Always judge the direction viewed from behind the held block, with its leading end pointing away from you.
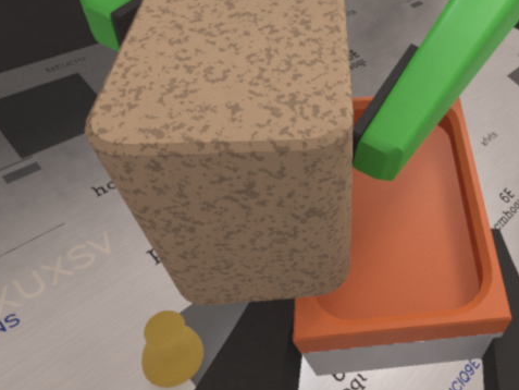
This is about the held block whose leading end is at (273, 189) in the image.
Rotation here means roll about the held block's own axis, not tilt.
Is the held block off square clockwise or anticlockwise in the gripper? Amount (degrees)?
anticlockwise, 29°
